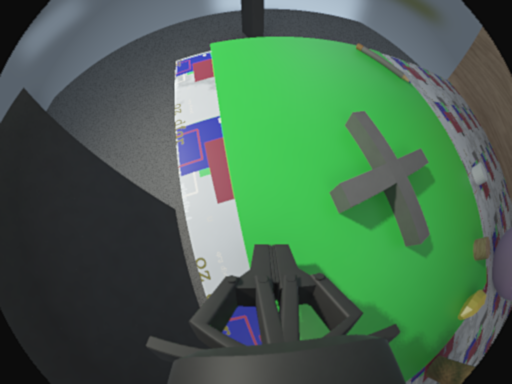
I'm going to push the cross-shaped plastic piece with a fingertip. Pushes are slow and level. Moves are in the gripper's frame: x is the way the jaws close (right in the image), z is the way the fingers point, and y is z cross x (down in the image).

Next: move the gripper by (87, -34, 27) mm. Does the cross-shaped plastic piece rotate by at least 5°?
No

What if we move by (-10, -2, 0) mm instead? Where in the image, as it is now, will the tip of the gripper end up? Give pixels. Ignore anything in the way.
(256, 252)
